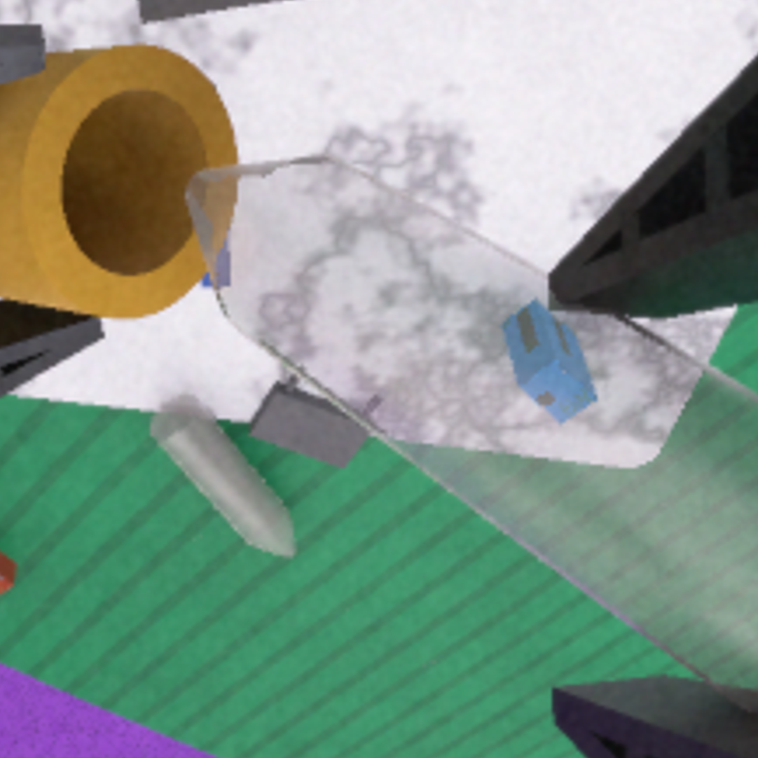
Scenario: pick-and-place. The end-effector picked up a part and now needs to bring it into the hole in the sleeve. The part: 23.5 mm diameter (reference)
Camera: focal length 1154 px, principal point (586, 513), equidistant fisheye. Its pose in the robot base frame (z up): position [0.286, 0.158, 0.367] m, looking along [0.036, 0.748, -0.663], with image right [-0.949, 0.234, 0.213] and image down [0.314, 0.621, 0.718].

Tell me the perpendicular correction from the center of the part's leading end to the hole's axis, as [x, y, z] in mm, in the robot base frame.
[2.7, -4.2, 3.1]
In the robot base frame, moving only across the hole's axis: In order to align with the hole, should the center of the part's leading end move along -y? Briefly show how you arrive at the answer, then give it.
Move toward the bottom of the picture ≈ -0.4 mm, along [0.43, 0.75, 0.50]
Move to the far side ≈ -5.8 mm, along [-0.49, 0.66, -0.57]
y: -0.4 × 0.75 + -5.8 × 0.66 = -4.1 mm
=> Yes
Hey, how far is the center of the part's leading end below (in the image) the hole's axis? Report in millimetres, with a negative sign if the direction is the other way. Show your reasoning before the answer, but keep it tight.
Tip at (205, 190), hole at (137, 182)
Gap along the axis ≈ 6.9 mm
Pushed straight in, it lands at (171, 187)
Its miss has a component of 3.2 px toward the bottom of the picture
Scale that way ≈ 7.61 px/mm
Offset = 3.2 / 7.61 = 0.4 mm
=> 0.4
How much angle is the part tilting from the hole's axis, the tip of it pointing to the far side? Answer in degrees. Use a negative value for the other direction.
6
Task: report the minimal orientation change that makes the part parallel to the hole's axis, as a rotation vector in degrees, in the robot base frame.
[6, -16, 7]
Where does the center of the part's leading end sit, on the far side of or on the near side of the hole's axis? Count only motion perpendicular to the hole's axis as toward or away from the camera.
Far side
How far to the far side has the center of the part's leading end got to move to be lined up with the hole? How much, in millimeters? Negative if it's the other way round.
-5.8
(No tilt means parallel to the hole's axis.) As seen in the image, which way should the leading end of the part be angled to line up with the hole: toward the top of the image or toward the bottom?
bottom
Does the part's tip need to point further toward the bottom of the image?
Yes
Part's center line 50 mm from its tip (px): (465, 358)
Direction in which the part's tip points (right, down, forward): [-0.73, -0.51, 0.45]
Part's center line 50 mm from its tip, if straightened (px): (528, 220)
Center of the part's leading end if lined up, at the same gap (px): (171, 184)
